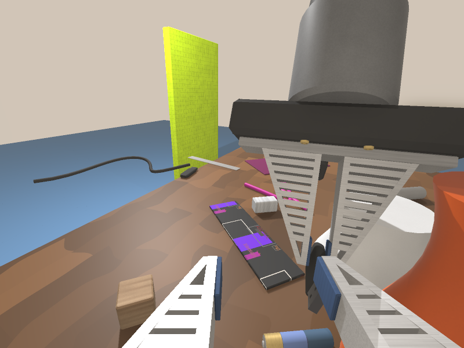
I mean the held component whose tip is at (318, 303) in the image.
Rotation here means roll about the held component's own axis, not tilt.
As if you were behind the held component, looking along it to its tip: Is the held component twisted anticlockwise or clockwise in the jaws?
Anticlockwise
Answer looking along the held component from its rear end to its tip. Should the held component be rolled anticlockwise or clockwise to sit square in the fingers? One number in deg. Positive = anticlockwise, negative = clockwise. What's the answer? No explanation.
-18
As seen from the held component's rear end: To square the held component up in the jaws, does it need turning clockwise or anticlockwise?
Clockwise
